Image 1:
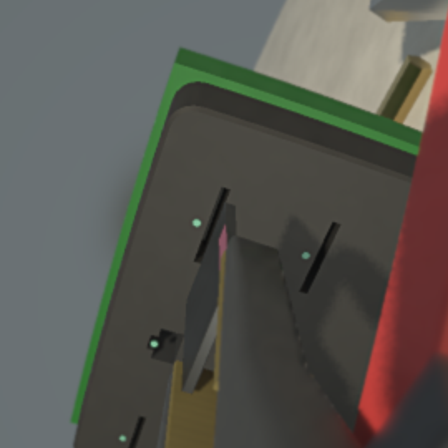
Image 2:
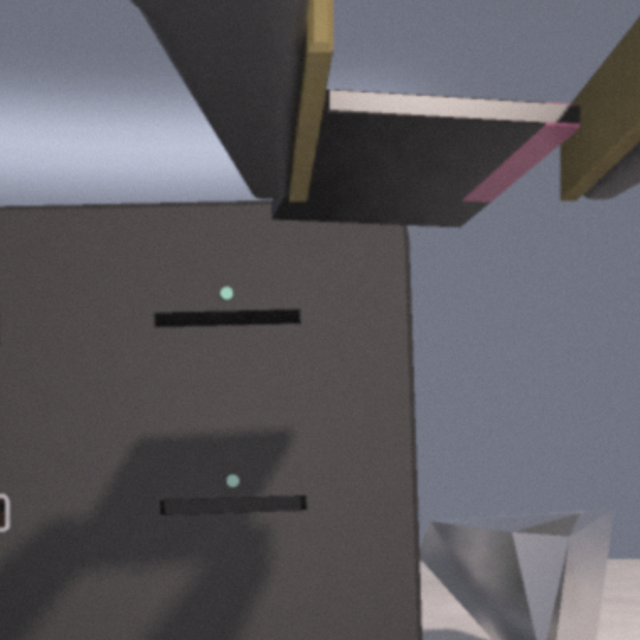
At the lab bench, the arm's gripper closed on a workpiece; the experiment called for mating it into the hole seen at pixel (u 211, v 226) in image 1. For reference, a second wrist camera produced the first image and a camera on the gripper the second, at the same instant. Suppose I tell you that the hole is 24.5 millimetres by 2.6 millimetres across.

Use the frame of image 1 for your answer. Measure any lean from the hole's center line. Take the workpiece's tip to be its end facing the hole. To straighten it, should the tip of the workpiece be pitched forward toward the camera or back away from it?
The tip should be pitched forward toward the camera.

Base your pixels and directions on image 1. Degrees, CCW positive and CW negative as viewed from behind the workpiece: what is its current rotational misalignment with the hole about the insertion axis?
-2°

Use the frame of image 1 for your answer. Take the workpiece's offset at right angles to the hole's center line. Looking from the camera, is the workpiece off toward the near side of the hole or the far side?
Near side

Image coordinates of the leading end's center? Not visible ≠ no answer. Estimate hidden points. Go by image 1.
(209, 253)

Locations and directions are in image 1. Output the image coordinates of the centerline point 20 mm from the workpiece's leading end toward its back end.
(209, 303)

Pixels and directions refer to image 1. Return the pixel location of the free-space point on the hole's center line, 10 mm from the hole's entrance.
(209, 246)

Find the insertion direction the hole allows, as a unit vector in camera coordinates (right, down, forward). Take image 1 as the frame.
[-0.07, -0.59, 0.80]

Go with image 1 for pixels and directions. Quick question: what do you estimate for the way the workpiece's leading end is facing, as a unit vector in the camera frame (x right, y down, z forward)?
[-0.11, -0.51, 0.85]

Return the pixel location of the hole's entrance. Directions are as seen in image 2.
(227, 318)

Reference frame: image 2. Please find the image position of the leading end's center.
(366, 215)

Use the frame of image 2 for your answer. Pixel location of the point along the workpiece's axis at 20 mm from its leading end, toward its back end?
(416, 156)

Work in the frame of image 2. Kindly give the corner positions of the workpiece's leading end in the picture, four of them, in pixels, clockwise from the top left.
(271, 203), (459, 211), (459, 228), (271, 220)

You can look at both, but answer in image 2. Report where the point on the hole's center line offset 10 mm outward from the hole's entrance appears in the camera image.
(228, 305)

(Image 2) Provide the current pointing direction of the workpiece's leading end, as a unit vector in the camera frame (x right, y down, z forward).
[-0.14, 0.00, 0.99]

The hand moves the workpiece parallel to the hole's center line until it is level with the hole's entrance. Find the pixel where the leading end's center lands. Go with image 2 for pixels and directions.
(329, 290)

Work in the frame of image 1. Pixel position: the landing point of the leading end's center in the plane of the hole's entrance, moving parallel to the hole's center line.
(216, 167)
